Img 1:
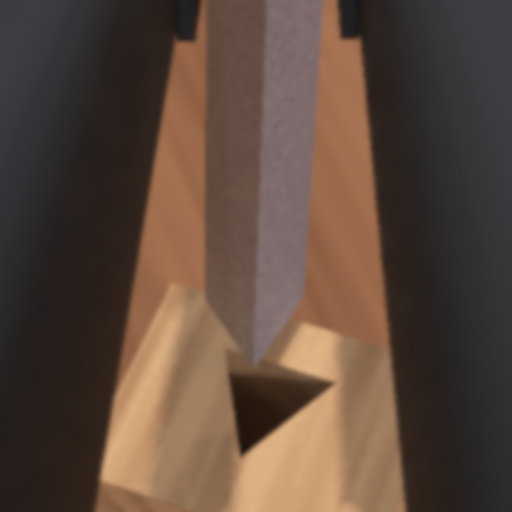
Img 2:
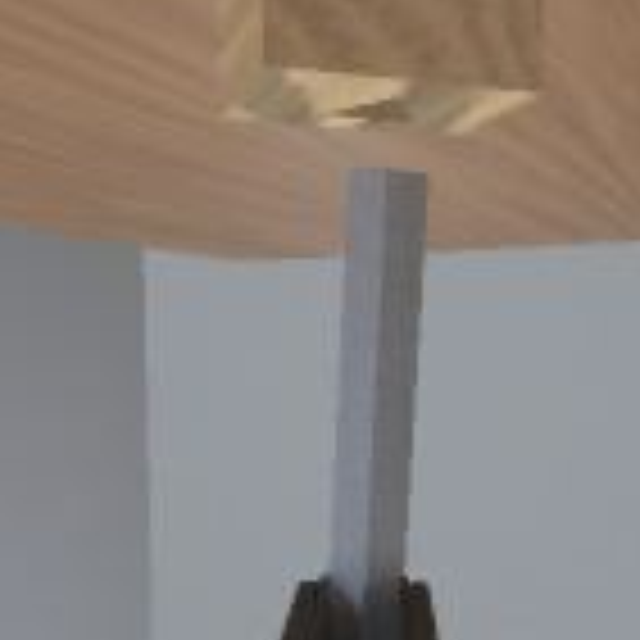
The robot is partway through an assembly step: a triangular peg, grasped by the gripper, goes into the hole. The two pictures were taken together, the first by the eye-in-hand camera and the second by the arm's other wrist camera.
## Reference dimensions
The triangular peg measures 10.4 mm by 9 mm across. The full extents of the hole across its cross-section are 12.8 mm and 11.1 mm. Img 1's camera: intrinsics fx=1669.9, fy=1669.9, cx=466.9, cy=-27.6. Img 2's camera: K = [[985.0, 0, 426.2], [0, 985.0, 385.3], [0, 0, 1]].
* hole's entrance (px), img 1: [267, 395]
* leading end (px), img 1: [253, 321]
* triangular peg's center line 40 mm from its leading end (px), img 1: [264, 42]
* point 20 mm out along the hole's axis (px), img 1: [257, 298]
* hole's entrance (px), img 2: [376, 111]
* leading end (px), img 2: [388, 170]
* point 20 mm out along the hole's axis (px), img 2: [379, 279]
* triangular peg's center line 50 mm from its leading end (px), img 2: [367, 551]
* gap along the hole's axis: 6.0 mm
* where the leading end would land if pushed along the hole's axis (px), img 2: [387, 122]
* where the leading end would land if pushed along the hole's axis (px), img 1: [256, 349]
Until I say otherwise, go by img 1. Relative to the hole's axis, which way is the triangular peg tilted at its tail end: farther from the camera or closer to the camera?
farther
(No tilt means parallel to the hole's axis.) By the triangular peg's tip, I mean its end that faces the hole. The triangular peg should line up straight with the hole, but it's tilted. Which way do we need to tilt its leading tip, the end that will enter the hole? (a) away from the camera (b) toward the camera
a
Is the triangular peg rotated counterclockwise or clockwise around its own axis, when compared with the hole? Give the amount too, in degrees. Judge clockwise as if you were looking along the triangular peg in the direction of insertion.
counterclockwise, 22 degrees
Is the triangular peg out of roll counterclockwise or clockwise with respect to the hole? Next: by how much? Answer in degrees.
counterclockwise, 22 degrees
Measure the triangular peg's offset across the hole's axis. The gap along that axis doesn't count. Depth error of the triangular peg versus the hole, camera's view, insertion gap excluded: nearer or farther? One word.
farther
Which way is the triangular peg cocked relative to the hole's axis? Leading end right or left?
left
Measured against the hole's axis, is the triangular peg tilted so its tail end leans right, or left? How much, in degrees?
right, 5 degrees
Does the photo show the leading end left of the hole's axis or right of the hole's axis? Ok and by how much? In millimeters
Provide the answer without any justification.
left, 0.6 mm
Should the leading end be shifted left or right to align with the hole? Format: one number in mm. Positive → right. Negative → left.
0.6
